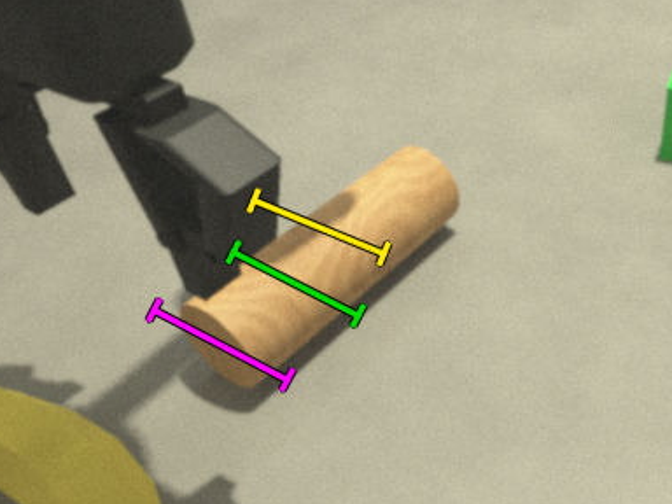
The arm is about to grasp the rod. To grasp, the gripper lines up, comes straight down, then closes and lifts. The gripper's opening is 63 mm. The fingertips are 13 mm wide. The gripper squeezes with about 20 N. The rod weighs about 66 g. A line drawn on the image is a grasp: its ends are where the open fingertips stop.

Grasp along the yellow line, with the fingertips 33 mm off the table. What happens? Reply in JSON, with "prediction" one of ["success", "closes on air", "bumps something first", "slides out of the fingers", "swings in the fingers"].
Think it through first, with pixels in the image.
Open fingertips: [253, 200] and [383, 253]
Way in: clear.
The fingers overlap it by 3 mm from their tips.
They meet a corner or a slope.
That's too steep for friction to hold.
Answer: {"prediction": "slides out of the fingers"}
